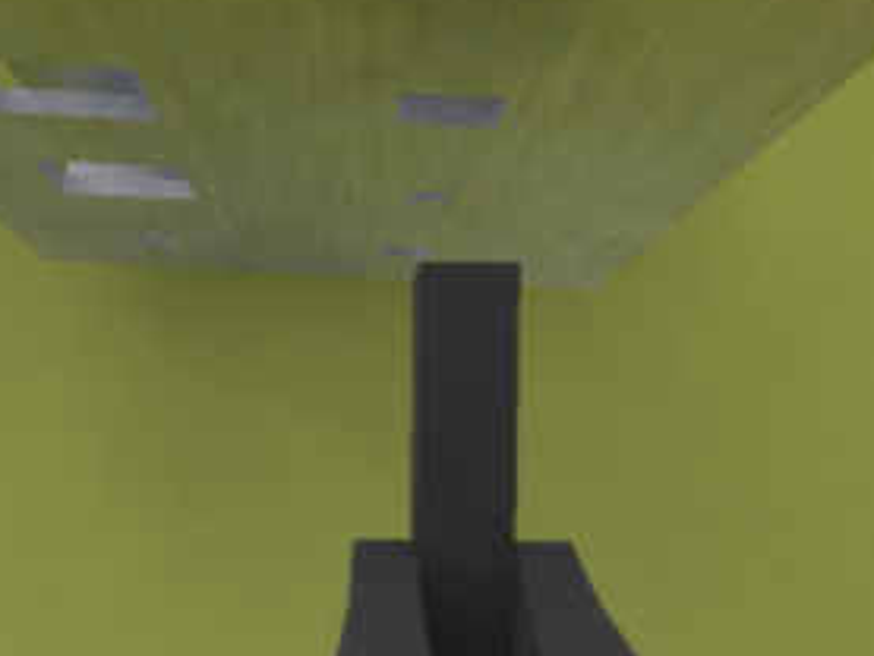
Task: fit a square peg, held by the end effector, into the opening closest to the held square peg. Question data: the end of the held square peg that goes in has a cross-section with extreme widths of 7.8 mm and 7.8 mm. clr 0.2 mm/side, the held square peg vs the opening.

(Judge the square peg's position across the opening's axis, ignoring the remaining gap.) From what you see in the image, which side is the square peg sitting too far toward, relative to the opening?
The right
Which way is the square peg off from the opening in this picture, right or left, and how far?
Right, 1.9 mm
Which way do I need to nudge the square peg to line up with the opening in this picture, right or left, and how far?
Left, 1.9 mm
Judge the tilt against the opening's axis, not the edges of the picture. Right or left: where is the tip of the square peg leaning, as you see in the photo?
left
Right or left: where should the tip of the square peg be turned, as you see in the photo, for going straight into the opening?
right
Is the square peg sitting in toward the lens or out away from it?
out
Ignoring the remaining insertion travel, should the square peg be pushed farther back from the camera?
No.
